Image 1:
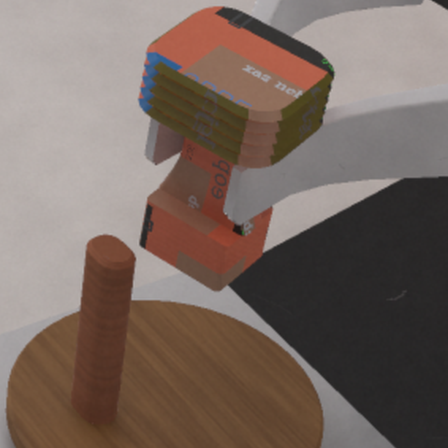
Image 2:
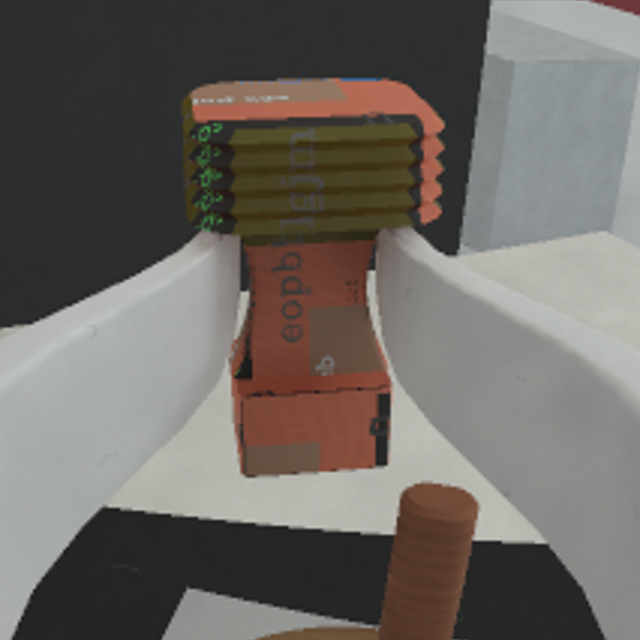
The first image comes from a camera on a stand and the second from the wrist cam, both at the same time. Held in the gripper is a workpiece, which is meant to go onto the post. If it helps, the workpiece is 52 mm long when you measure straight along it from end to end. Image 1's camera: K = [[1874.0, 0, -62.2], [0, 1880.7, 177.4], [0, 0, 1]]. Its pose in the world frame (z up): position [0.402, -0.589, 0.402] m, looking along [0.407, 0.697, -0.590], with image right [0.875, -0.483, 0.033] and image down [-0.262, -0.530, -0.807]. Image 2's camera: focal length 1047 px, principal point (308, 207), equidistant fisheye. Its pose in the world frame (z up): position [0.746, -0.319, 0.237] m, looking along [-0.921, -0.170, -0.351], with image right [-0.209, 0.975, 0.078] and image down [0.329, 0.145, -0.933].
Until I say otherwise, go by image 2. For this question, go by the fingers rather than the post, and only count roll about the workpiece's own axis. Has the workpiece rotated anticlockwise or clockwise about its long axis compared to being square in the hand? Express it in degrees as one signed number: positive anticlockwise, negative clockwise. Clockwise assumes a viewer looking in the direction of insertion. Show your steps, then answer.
Across its lower end, its midline runs from (236, 446) to (378, 435)
Square in the fingers, that would run from (236, 440) to (379, 440)
So it's rolled about 8° anticlockwise
Final answer: 8

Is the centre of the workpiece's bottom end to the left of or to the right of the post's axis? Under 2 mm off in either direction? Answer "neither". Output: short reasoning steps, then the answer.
Lower end at (308, 441), post at (440, 496)
Gap along the axis ≈ 11.7 mm
Pushed straight on, it lands at (302, 502)
Its miss has a component of 136.5 px to the left
Scale that way ≈ 6.3 px/mm
Offset = 136.5 / 6.3 = 21.7 mm
Final answer: left

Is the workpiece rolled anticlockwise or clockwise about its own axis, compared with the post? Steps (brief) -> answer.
Across its lower end, its midline runs from (236, 446) to (378, 435)
Matched to the post, that would run from (239, 433) to (379, 448)
So it's rolled about 20° anticlockwise
Final answer: anticlockwise

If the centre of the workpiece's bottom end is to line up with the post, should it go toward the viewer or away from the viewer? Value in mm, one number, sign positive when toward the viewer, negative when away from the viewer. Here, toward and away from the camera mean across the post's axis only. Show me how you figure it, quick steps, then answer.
Image 2: lower end at (308, 441), post at (440, 496)
Image 1: lower end at (200, 249), post at (111, 248)
Let g be the gap along the axis, d the offset away from image 2's camera, and s the offset to the right in image 2
s ≈ -21.7 mm
In image 2 it looks 4.9 mm out along the axis: 0.82 g + 0.58 d + 0.04 s = 4.9
In image 1 it looks 1.9 mm out along the axis: 0.79 g - 0.41 d + 0.46 s = 1.9
Solving: g = 11.7 mm, d = -6.5 mm
Final answer: -6.5

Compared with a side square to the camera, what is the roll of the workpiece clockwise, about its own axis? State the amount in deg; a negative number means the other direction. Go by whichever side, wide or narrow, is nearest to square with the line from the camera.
-8

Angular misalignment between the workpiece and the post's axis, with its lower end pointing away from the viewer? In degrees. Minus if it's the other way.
-1

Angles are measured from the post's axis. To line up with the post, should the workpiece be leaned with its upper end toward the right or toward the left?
Its upper end should be leaned toward the right.

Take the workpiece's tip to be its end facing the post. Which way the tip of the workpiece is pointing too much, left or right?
It points too much to the right.

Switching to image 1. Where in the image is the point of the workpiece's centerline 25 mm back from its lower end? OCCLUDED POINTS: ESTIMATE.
(219, 161)

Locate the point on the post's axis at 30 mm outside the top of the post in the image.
(123, 140)

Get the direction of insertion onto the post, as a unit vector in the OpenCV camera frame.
[-0.03, 0.81, 0.59]

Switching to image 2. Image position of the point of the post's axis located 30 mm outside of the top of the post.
(468, 333)

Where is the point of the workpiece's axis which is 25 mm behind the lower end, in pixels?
(308, 290)

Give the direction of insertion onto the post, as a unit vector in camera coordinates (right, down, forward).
[-0.08, 0.93, 0.35]

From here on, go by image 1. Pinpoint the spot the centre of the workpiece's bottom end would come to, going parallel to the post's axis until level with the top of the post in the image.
(194, 291)
